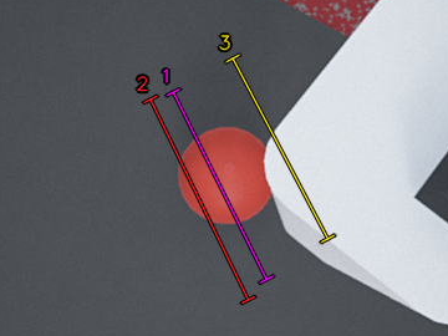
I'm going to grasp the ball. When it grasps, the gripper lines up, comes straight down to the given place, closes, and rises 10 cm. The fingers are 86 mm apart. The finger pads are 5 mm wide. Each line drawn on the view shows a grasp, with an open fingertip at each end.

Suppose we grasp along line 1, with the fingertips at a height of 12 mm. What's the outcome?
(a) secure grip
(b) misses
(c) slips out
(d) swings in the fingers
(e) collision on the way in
a
